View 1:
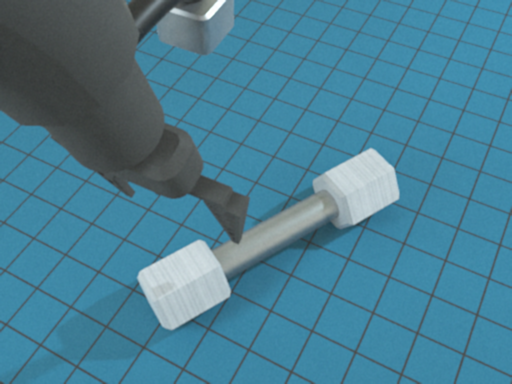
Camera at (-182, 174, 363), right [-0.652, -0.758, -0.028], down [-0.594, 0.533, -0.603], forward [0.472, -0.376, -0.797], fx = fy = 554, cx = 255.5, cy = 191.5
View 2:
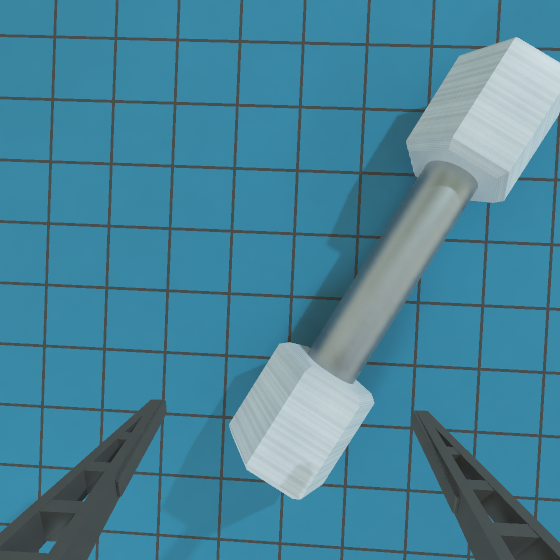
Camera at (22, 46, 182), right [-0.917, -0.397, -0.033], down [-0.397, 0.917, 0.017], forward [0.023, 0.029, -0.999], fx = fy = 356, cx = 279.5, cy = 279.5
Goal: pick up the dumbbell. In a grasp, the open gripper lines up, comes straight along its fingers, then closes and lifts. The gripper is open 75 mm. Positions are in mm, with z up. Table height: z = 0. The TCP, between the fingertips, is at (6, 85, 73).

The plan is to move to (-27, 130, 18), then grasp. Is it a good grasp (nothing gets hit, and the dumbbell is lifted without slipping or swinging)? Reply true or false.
false

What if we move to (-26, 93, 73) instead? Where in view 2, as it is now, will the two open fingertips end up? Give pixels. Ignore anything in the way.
(251, 471) and (499, 483)

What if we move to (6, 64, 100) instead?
(161, 366) and (489, 378)

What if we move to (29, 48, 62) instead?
(158, 267) and (380, 274)

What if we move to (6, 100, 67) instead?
(156, 438) and (386, 448)

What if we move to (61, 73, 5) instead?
(124, 288) and (272, 293)

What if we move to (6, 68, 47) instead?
(208, 339) and (406, 346)
